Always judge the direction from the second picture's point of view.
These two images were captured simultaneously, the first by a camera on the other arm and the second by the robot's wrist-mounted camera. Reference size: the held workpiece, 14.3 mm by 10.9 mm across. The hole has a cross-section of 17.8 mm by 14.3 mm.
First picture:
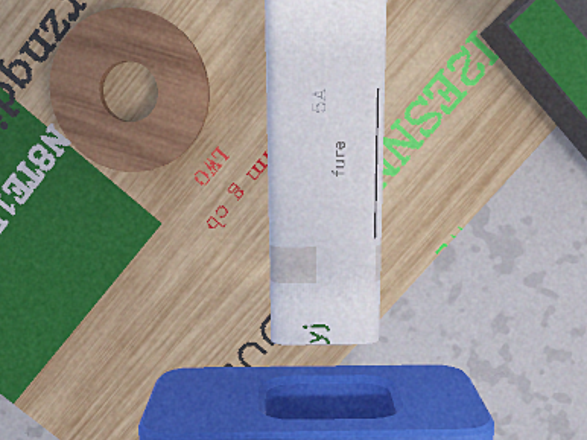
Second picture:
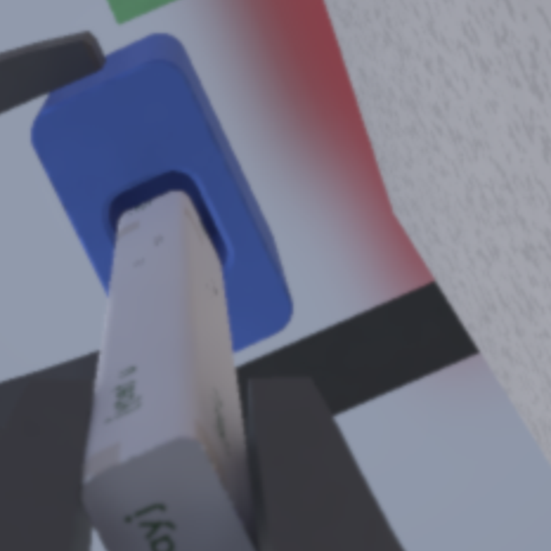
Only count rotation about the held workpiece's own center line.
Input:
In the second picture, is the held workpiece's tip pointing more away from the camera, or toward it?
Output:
Away
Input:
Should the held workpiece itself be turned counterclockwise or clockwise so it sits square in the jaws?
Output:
Clockwise
